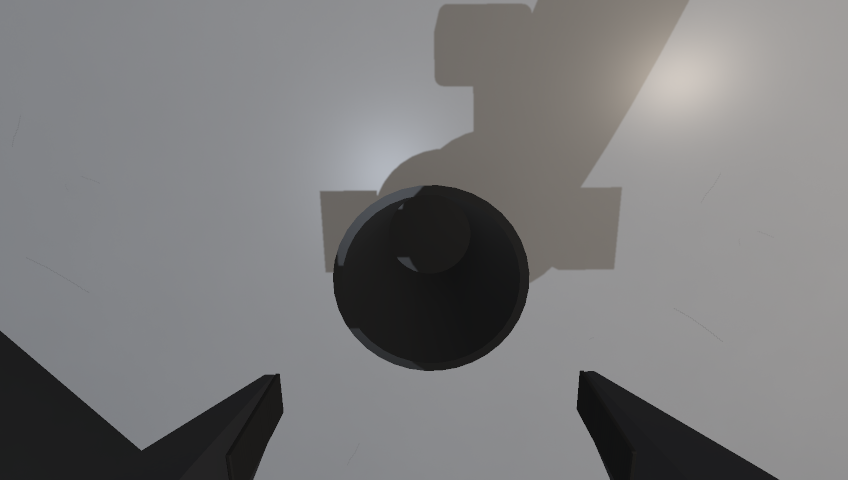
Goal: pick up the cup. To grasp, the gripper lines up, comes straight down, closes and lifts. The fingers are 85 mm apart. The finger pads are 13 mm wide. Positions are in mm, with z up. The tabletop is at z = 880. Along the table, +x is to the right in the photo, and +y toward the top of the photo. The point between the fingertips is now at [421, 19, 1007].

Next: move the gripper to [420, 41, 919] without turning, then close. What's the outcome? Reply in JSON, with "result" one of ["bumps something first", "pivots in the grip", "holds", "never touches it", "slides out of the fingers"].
{"result": "holds"}
